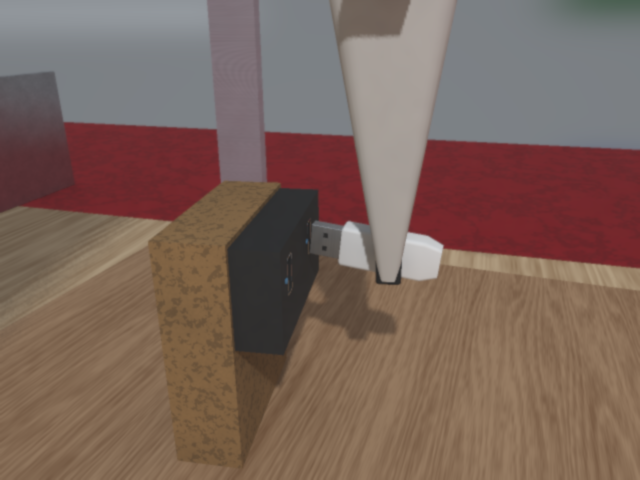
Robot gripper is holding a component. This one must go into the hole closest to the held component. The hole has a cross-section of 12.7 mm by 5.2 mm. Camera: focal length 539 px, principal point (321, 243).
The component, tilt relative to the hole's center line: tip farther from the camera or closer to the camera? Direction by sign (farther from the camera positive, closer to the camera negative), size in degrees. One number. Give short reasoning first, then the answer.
If it were straight, the component would be seen about 80° from end-on
It's seen about 76° from end-on
Its rear end leans 80 - 76 = 4° closer to the camera, so its tip points farther from the camera
Answer: 4

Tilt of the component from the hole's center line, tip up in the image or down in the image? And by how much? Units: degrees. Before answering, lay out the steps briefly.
Tip at (312, 236)
30 mm back along its center line: (390, 252)
If it were straight, that would be at (391, 241)
The difference has a component of 10.8 px down in the image
At about 2.71 px/mm, that's 10.8 / 2.71 = 4.0 mm
Its rear end leans asin(4.0 / 30) = 8° that way, so its tip points up in the image
Answer: 8° up
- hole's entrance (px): (309, 236)
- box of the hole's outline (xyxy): [307, 219, 310, 254]
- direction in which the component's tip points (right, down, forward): [-0.96, -0.19, 0.22]
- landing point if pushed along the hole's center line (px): (306, 236)
